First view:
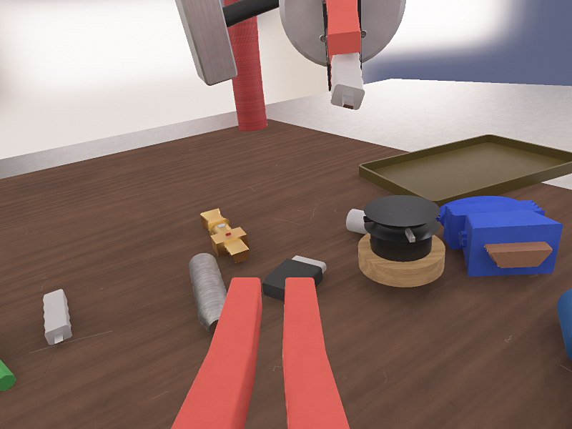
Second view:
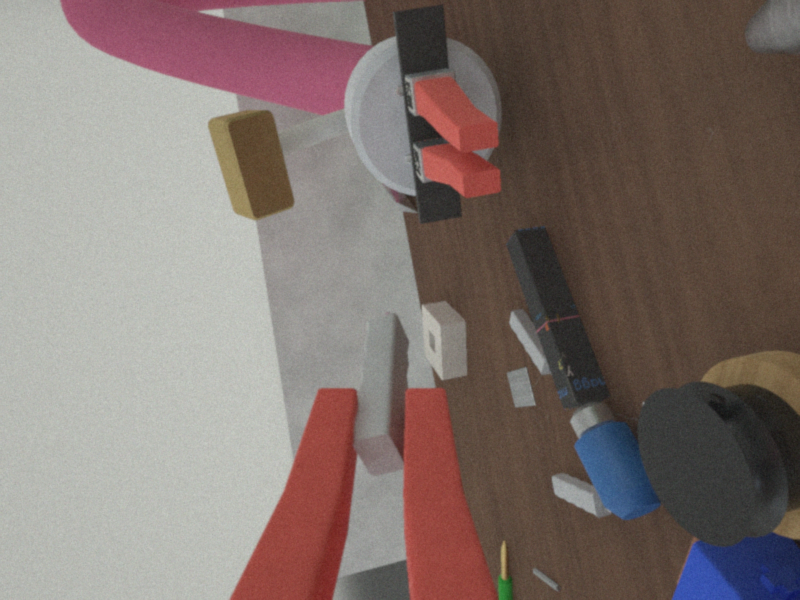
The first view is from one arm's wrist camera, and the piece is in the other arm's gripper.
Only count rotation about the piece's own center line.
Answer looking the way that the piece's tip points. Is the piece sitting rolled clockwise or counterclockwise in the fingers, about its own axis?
Counterclockwise
